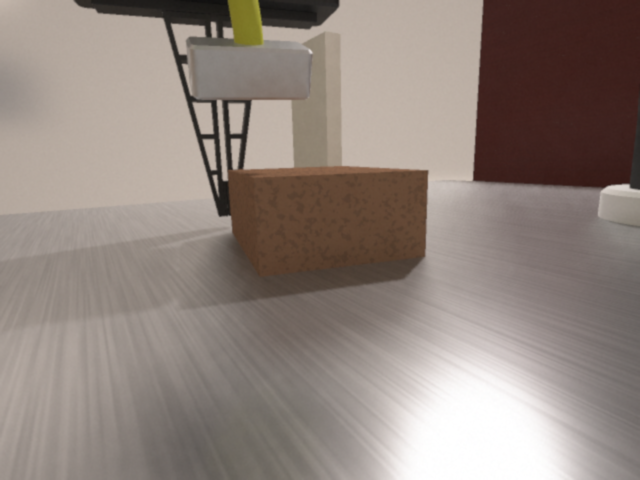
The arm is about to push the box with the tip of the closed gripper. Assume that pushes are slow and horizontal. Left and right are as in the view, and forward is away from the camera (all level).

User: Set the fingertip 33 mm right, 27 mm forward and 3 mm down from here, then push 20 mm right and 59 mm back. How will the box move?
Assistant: It slides along with almost no turn.
